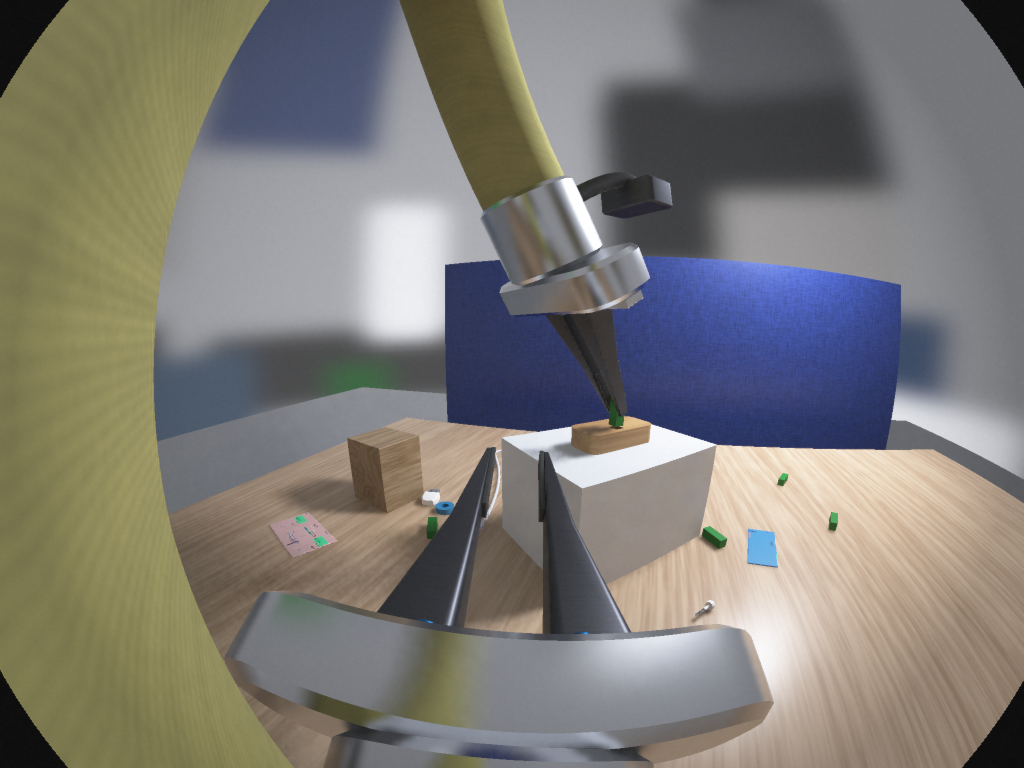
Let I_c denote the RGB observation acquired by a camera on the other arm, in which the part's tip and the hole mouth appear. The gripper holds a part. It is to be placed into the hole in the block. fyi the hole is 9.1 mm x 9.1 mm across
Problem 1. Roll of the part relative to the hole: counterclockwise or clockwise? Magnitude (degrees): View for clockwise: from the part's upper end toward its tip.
Unclear from this view: somewhere between 16.0° clockwise and 28.0° counterclockwise. A closer look or another angle would help.
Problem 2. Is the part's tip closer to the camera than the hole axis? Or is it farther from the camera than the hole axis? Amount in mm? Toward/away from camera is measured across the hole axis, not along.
Hard to tell from this view: somewhere between 8.0 mm closer and 5.0 mm farther. A closer look or another angle would help.
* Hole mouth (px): (616, 427)
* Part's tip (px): (615, 425)
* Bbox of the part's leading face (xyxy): [608, 423, 623, 426]
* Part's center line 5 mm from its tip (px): (616, 419)
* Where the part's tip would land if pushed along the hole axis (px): (615, 427)
